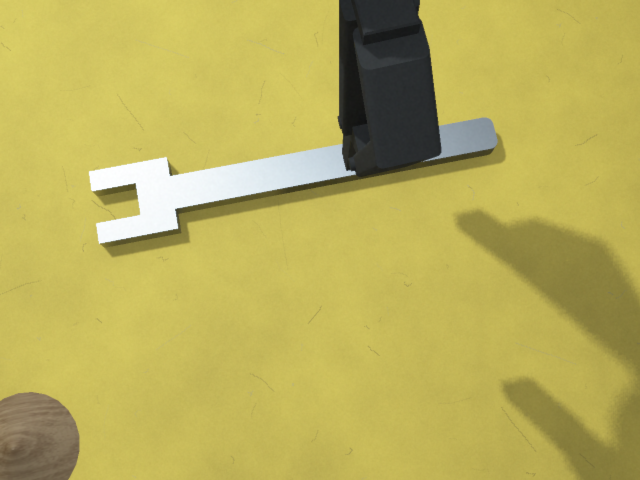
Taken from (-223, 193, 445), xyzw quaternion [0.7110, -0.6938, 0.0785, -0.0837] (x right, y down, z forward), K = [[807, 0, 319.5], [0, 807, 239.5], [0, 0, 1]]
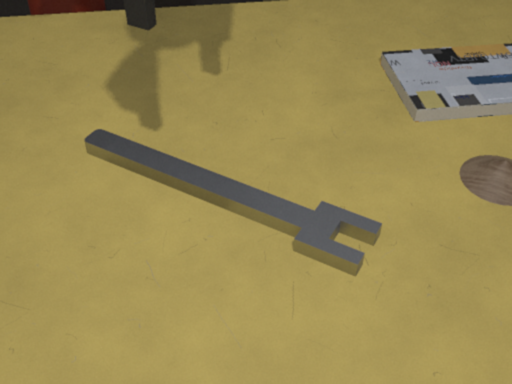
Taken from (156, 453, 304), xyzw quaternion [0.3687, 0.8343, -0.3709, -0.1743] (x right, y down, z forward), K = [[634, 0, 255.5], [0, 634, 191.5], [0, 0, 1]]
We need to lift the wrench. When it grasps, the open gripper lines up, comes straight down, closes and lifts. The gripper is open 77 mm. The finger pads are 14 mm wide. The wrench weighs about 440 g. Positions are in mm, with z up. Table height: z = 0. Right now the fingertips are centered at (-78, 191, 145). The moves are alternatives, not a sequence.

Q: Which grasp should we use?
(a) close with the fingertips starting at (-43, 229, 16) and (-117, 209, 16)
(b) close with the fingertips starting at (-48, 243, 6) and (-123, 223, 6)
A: (b)

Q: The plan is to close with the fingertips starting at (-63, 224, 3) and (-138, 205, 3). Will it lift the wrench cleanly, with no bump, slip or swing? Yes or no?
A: Yes

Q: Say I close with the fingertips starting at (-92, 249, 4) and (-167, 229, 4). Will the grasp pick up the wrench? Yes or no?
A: No

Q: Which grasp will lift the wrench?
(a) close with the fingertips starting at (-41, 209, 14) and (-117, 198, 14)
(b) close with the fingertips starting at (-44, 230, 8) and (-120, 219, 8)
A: (b)

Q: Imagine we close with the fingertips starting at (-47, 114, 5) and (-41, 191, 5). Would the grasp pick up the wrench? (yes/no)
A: no

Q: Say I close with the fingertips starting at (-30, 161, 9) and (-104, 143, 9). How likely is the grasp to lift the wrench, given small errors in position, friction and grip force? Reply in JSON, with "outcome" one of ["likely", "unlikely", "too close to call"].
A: {"outcome": "too close to call"}

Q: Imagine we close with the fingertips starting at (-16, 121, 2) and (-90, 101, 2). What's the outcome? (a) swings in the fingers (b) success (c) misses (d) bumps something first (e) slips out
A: a

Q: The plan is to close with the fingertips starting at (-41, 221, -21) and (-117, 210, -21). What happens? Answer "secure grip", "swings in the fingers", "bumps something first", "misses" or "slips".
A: bumps something first

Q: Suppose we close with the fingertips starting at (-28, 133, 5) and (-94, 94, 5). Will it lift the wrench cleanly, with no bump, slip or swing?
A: No
